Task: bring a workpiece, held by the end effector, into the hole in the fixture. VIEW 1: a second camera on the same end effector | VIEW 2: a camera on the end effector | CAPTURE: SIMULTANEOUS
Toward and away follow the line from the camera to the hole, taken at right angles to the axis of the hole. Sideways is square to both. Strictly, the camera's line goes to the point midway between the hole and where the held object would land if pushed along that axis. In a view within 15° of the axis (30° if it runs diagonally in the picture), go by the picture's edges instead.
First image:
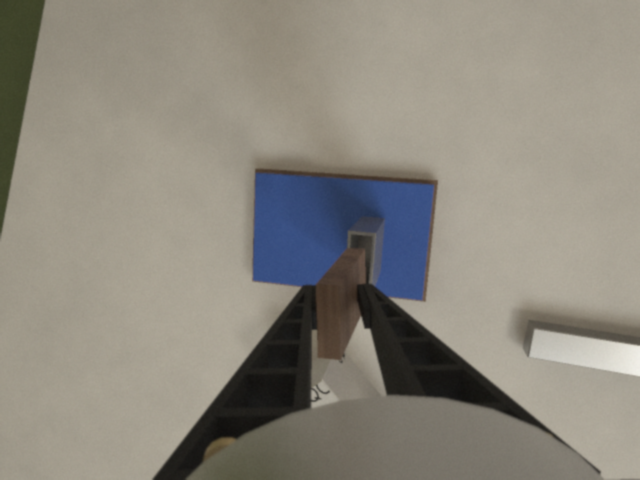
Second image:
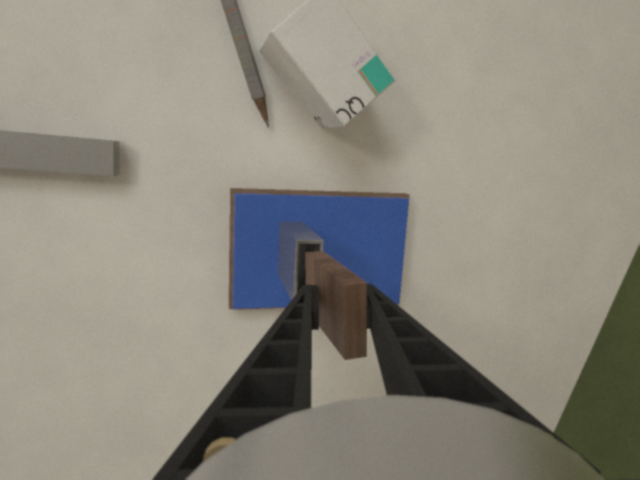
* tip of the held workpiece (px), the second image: (314, 280)
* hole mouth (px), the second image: (308, 272)
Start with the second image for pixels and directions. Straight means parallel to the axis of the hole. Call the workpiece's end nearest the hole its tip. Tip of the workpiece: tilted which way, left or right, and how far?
2° to the left
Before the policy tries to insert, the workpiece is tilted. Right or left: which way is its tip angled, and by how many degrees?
Left, 2 degrees
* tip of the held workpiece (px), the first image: (356, 277)
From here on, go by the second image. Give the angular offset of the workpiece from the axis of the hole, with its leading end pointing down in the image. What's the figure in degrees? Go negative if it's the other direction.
2
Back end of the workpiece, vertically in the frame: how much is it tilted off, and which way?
2°, up
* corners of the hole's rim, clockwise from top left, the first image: (350, 234), (372, 236), (368, 294), (347, 291)
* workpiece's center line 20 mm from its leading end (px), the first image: (346, 293)
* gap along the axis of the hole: 15.9 mm
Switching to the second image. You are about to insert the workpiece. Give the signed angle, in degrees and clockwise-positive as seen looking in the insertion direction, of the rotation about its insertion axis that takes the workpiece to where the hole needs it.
+4°
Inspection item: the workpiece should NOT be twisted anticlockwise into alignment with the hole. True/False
True
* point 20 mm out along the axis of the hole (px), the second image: (319, 286)
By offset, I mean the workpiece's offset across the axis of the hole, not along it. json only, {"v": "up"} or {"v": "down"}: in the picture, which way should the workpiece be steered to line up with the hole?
{"v": "down"}
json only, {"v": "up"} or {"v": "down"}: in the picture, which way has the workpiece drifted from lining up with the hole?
{"v": "up"}
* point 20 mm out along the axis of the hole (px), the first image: (352, 276)
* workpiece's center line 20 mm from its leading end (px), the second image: (329, 295)
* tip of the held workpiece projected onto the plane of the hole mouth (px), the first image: (361, 267)
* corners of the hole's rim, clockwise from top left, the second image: (299, 243), (320, 243), (317, 300), (296, 301)
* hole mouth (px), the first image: (359, 264)
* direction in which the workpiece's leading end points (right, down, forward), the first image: [0.25, -0.21, 0.94]
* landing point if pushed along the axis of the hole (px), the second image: (306, 269)
